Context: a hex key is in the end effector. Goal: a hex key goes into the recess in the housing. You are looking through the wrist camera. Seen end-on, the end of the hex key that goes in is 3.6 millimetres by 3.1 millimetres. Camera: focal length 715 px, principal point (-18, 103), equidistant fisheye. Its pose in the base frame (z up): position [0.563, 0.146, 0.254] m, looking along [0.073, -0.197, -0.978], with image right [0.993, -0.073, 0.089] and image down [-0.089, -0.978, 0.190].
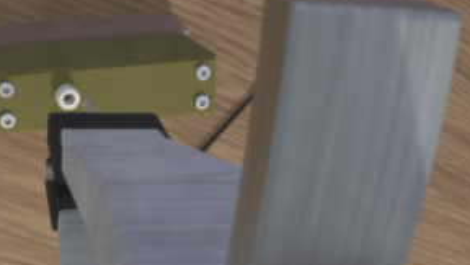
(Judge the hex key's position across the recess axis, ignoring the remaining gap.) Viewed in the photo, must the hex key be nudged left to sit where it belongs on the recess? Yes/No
Yes
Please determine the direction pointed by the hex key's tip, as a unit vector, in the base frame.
[0.10, 0.15, -0.98]
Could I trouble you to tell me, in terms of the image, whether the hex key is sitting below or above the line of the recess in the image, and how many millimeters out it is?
Above, 1.3 mm
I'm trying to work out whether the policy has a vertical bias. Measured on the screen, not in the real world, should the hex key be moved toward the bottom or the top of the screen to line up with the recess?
Bottom
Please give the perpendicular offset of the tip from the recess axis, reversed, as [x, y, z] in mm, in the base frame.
[-4.0, -1.0, -0.1]
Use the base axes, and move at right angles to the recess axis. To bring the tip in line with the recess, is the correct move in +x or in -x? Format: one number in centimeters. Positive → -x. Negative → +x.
0.40
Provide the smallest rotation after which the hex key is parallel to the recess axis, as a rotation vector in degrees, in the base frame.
[-1, 6, 1]
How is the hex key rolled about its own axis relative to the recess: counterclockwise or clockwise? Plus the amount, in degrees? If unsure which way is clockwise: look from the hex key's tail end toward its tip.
Can't tell exactly from this view: somewhere between 9 deg clockwise and 24 deg counterclockwise. I'd look again from closer, or from another side.
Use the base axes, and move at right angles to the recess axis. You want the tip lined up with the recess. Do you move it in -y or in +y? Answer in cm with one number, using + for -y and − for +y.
0.10
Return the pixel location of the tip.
(88, 103)
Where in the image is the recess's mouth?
(69, 99)
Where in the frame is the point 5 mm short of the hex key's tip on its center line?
(90, 109)
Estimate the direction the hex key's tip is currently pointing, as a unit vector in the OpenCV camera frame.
[0.00, -0.34, 0.94]
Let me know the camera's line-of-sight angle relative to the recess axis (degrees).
22 deg
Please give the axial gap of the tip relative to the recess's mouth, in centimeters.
0.81 cm
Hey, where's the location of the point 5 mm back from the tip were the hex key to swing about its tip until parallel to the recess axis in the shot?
(92, 108)
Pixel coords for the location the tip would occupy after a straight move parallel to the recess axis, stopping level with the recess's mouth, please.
(82, 94)
